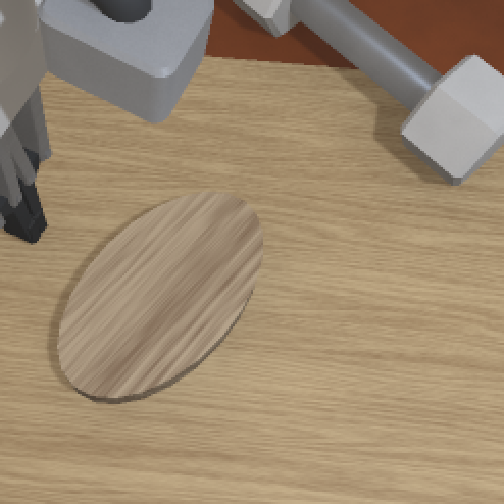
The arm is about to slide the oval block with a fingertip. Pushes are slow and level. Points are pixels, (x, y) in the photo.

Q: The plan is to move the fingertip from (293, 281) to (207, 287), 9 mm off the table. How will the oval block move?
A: It slides along with almost no turn.
